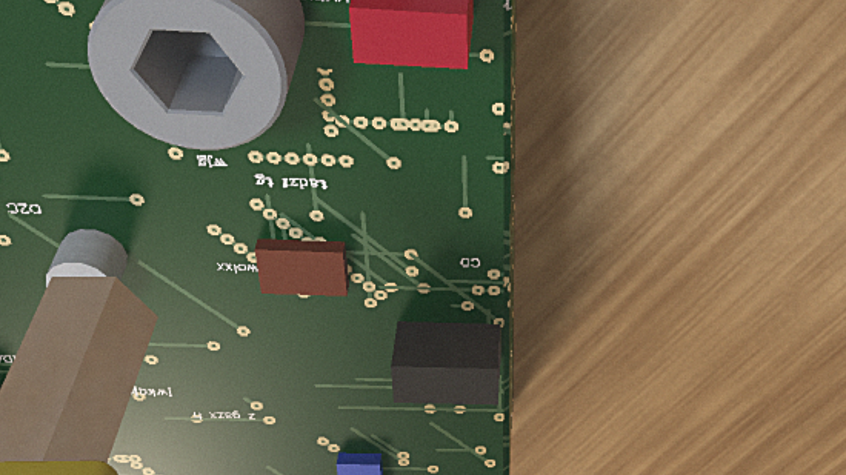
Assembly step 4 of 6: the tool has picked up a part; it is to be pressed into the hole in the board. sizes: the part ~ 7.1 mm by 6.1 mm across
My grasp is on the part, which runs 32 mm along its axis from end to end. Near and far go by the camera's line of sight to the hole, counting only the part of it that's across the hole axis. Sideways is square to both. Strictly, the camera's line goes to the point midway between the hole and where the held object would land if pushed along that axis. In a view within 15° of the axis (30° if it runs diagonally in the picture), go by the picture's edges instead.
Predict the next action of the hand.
It's lined up and straight, so push it straight in.
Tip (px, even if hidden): [98, 311]
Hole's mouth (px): [187, 73]
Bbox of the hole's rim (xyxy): [135, 31, 239, 113]
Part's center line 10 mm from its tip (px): [50, 431]
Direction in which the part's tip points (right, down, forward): [-0.09, -0.68, 0.73]
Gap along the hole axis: 28 mm
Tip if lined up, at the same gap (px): [89, 313]
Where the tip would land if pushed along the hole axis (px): [195, 71]
